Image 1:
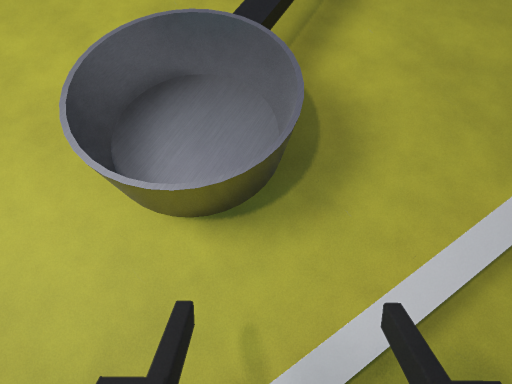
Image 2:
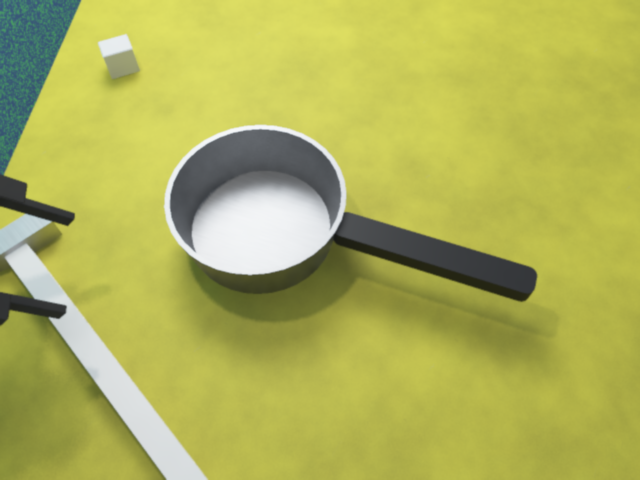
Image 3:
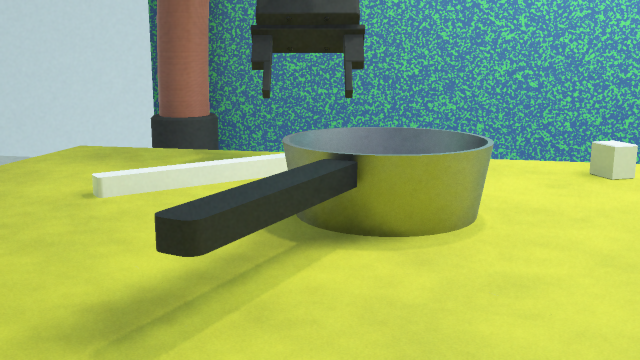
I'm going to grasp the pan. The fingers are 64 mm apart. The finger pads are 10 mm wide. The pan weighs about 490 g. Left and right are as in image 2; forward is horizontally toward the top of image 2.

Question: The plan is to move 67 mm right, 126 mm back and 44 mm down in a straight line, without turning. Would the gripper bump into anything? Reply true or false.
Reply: false
